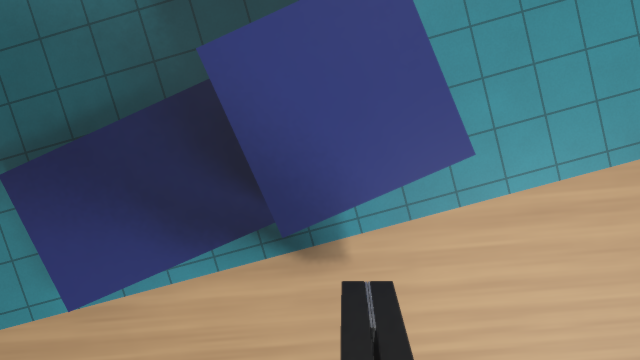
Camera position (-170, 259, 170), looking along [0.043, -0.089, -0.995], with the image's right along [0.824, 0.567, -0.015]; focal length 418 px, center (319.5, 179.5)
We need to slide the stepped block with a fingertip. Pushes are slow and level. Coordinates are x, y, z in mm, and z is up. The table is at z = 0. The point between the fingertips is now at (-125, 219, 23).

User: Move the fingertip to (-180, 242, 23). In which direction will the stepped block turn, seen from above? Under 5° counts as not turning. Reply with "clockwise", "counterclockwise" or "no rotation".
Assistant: clockwise

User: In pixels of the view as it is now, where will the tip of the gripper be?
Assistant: (275, 163)

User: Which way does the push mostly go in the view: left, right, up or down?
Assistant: up

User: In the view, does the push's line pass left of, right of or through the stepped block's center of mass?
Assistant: Left of it

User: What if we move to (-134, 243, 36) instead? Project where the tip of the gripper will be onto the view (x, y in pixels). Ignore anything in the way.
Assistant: (389, 242)

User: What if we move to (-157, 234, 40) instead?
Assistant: (315, 227)

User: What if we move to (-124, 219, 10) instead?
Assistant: (364, 288)

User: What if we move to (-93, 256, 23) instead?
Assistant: (498, 268)

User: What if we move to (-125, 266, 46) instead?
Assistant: (463, 205)

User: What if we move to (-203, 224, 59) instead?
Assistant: (150, 176)
